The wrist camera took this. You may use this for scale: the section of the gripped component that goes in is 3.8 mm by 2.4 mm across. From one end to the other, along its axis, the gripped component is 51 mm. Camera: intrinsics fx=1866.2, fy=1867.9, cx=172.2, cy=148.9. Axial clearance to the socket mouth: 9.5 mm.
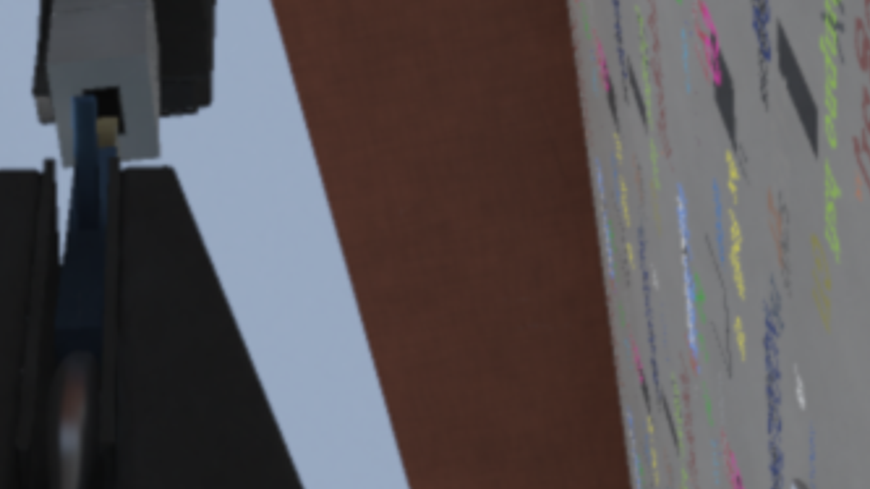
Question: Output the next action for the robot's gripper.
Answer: Twist the gripped component 5 degrees counterclockwise, as seen from its tail end. Move the gripped component 2.2 mm away from the camera. Then slide it straight in.
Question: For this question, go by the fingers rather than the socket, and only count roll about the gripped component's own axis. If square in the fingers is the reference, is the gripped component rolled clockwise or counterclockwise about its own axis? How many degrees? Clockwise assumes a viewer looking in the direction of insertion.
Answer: 0 degrees
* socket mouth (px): (104, 112)
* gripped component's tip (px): (103, 138)
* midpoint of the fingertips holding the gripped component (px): (87, 265)
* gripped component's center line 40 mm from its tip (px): (78, 416)
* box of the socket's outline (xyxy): [84, 87, 123, 136]
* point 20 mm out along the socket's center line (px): (99, 227)
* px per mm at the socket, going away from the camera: 10.6
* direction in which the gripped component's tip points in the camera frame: [0.00, -0.43, 0.90]
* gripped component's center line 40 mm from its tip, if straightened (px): (92, 432)
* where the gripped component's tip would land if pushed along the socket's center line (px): (105, 88)
